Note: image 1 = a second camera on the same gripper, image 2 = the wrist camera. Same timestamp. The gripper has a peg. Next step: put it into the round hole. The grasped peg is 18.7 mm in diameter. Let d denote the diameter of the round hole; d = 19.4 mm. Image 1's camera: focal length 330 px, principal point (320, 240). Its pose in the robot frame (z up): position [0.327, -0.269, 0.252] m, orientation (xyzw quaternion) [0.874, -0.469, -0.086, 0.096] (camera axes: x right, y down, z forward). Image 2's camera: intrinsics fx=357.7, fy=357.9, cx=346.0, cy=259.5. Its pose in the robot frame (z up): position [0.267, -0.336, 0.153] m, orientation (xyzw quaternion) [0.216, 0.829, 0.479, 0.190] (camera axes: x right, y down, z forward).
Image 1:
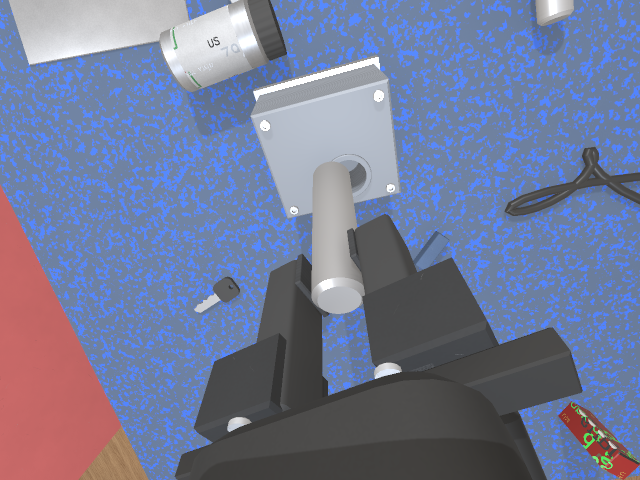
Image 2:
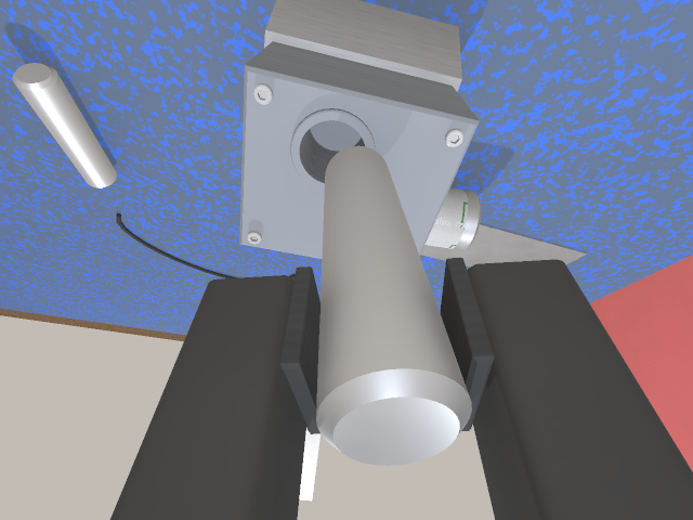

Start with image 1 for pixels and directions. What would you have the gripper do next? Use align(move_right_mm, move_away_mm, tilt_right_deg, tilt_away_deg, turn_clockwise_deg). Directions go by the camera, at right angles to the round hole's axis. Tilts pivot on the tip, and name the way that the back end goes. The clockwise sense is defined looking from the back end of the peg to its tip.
align(8.3, 3.7, 3, -5, 0)
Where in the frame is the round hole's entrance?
(347, 177)
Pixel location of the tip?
(331, 176)
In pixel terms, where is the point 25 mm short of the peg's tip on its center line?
(333, 205)
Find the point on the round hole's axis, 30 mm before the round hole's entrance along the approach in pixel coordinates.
(354, 207)
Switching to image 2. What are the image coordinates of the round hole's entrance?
(332, 154)
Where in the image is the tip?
(356, 175)
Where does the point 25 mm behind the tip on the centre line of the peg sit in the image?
(362, 215)
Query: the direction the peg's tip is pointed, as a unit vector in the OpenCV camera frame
[-0.03, -0.58, 0.82]
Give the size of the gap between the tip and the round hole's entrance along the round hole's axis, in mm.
1.8 mm
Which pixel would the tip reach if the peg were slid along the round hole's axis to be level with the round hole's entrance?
(356, 172)
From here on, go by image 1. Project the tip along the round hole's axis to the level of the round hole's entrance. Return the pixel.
(330, 174)
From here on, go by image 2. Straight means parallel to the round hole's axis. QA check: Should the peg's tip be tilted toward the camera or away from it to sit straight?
The tip should be tilted 4° toward the camera.
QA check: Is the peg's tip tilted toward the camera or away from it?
The tip is tilted 4° away from the camera.
